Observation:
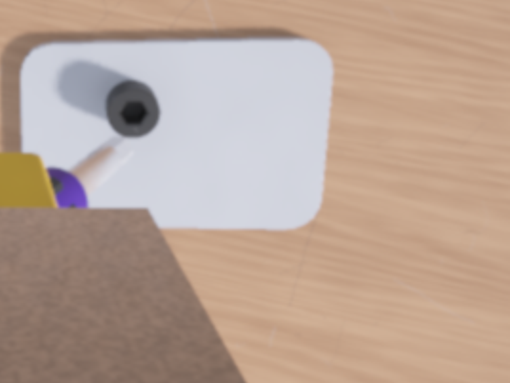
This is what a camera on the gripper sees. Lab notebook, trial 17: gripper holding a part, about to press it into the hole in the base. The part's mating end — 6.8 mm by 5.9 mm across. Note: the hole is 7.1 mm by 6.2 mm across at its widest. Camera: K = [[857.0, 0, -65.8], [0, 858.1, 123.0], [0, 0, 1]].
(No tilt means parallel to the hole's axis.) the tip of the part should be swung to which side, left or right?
left
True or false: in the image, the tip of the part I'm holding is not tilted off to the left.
True
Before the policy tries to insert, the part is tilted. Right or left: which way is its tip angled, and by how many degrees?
Right, 20 degrees
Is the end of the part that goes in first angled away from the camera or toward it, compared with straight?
away
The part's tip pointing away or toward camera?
away
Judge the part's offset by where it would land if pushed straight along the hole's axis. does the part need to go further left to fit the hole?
no
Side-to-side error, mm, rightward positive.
-5.1 mm
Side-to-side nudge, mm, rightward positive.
5.1 mm
